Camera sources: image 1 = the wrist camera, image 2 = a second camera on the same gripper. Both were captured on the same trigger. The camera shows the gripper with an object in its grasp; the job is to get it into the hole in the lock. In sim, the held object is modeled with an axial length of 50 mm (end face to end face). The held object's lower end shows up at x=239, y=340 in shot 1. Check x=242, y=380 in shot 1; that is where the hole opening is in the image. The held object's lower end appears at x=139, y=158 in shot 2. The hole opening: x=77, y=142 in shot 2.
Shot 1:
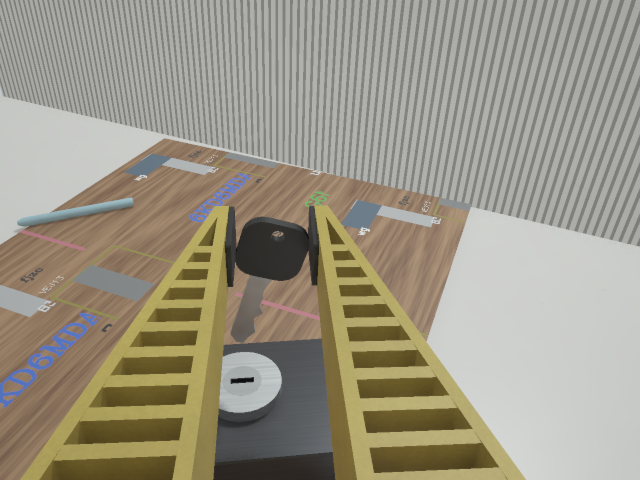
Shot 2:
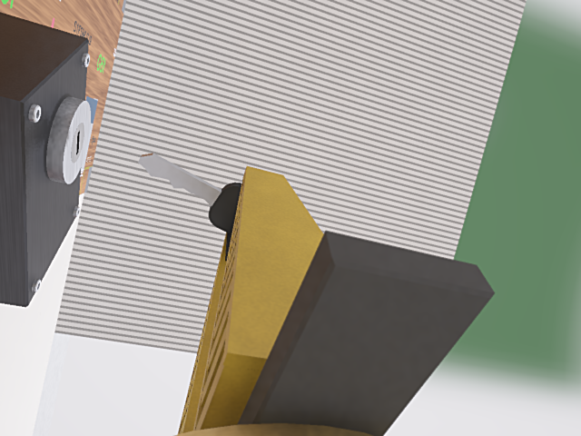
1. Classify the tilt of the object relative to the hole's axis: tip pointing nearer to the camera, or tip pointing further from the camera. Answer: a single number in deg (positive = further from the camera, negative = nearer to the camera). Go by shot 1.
+3.1
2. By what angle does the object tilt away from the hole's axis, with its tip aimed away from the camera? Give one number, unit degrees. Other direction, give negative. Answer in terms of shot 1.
+3.1
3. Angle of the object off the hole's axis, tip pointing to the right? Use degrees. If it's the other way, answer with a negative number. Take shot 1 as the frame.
-16.1
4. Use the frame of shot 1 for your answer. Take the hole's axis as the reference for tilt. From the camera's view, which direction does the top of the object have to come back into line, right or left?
Left
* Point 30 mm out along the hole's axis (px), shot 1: x=238, y=318
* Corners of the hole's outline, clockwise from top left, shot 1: x=230, y=378, x=253, y=377, x=254, y=382, x=230, y=383
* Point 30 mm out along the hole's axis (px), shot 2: x=168, y=165
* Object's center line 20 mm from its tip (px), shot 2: x=191, y=185
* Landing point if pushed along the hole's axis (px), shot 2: x=77, y=143
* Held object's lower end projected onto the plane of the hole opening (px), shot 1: x=242, y=381
